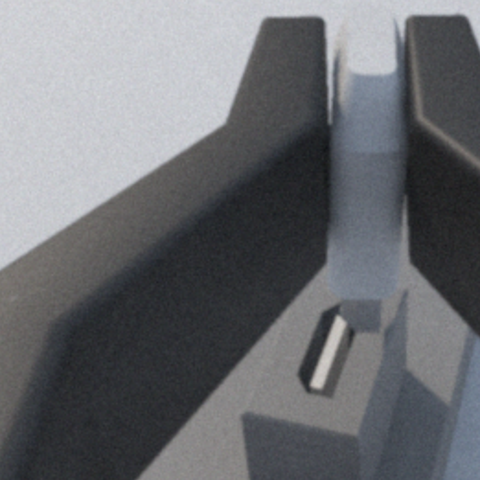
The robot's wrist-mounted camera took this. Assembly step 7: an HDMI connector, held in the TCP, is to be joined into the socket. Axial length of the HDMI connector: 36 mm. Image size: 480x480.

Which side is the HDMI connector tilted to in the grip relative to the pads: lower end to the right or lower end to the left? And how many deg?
3° left
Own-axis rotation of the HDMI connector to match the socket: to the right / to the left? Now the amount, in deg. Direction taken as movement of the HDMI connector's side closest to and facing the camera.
15° left
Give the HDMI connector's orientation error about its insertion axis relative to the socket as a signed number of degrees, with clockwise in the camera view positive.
-15°
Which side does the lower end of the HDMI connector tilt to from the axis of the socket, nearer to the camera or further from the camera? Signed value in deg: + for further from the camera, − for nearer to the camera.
2
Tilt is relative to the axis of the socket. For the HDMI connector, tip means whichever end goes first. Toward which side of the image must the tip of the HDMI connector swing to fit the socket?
Right
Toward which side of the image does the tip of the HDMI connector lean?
Left
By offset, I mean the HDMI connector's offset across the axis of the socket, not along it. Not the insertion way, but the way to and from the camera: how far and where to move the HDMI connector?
3 mm closer to the camera
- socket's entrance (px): (329, 346)
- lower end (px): (359, 287)
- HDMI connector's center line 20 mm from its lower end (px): (365, 160)
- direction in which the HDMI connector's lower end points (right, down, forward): [-0.04, 0.79, 0.61]
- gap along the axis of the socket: 0.006 m
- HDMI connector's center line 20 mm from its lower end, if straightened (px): (357, 156)
